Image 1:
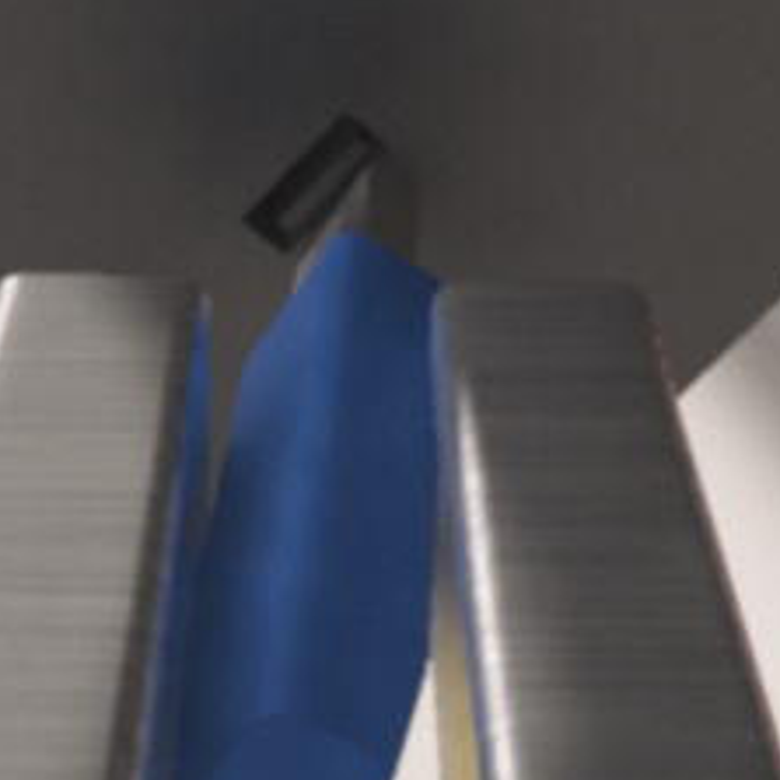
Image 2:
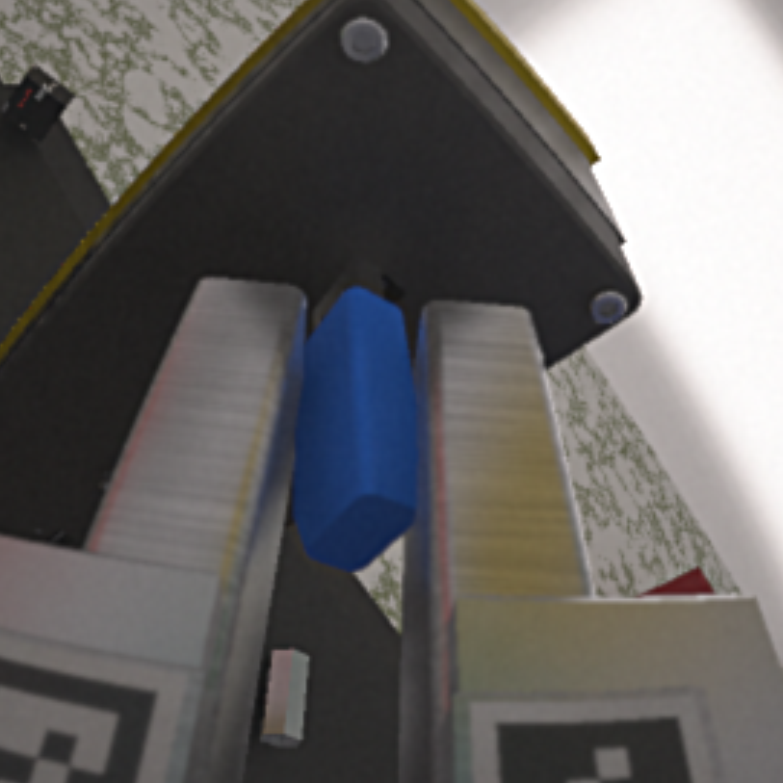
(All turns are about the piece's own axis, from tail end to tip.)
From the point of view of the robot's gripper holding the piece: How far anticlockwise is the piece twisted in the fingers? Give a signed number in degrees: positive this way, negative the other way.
-29

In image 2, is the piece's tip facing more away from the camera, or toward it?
away
